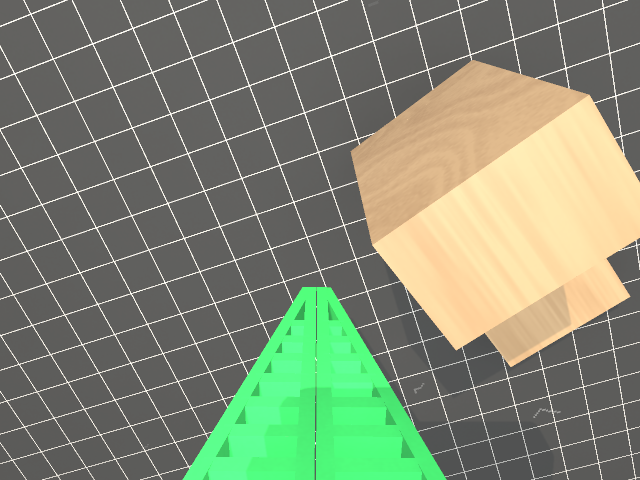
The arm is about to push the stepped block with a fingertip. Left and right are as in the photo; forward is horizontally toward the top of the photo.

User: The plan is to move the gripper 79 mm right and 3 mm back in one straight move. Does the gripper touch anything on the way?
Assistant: No.

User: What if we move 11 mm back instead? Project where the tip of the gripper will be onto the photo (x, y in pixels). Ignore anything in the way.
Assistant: (316, 350)

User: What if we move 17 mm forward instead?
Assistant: (316, 255)

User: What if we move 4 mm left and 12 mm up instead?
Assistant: (300, 337)

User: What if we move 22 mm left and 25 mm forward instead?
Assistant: (223, 223)
